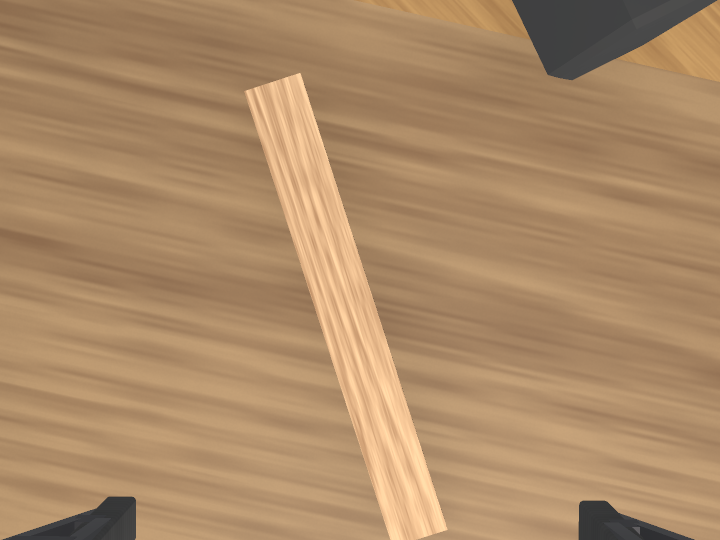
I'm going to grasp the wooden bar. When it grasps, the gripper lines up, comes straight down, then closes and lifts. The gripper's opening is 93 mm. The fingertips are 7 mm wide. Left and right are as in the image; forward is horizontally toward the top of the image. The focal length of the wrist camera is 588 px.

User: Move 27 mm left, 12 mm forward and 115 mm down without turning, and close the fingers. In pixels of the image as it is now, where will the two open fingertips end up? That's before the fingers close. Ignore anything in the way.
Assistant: [176, 358] and [405, 360]

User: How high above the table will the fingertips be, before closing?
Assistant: 12 mm

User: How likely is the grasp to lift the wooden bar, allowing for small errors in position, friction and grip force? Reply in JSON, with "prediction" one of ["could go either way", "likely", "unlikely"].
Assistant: {"prediction": "likely"}
